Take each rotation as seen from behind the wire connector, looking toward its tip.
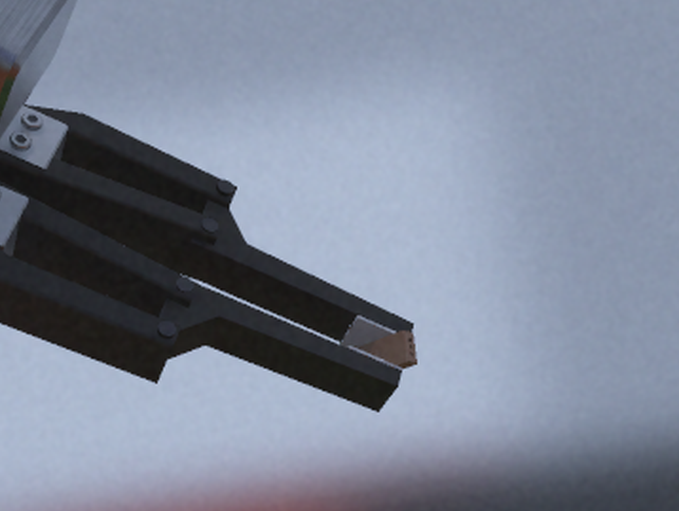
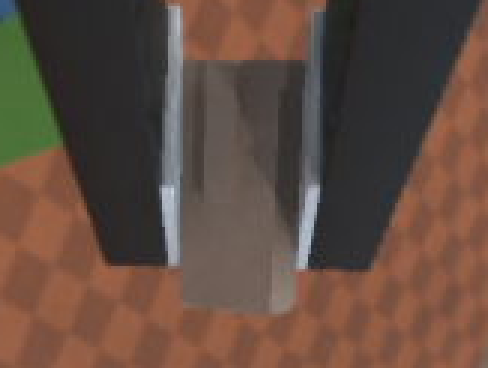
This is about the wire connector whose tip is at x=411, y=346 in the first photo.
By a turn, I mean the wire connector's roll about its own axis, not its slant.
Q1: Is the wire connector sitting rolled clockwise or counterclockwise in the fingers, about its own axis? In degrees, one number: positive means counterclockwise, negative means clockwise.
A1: -29
